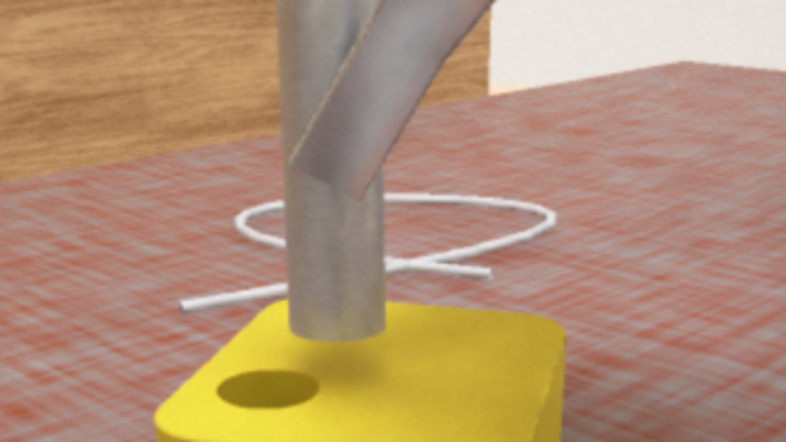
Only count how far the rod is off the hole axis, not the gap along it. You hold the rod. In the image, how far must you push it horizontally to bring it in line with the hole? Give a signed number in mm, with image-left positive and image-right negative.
+14 mm

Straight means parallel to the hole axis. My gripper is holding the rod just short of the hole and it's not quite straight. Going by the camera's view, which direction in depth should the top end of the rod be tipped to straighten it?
Toward the camera

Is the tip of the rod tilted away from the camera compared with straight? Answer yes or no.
no

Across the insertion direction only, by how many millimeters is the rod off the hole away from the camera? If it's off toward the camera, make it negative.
+8 mm

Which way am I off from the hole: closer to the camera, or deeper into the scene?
Deeper into the scene.

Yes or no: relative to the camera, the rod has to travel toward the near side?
Yes
